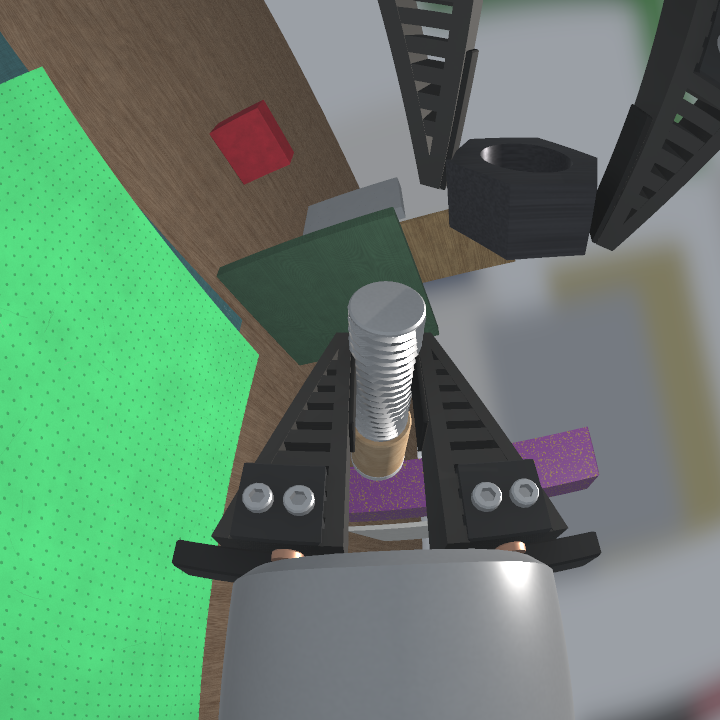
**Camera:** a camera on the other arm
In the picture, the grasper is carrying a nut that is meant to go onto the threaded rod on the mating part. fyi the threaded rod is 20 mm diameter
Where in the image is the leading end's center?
(523, 222)
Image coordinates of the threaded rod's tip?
(387, 304)
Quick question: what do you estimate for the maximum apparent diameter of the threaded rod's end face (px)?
74 px
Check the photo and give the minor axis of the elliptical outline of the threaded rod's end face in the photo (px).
50 px
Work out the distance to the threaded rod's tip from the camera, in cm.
9.1 cm
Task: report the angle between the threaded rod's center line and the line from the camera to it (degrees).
47°
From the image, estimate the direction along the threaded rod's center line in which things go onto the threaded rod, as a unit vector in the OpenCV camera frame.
[0.00, 0.64, 0.77]
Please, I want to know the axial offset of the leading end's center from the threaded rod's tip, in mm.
20.1 mm
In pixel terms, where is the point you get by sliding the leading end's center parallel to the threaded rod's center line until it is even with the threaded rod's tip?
(504, 284)
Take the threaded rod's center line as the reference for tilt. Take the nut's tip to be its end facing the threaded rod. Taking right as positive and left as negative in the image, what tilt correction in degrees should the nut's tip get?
-10°
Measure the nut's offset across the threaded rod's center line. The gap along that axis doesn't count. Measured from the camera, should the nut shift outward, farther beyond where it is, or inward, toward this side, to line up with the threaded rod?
Inward
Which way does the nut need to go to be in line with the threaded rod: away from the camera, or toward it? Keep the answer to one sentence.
It needs to go toward the camera.
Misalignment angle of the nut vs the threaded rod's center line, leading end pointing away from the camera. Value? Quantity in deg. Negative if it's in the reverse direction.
-1
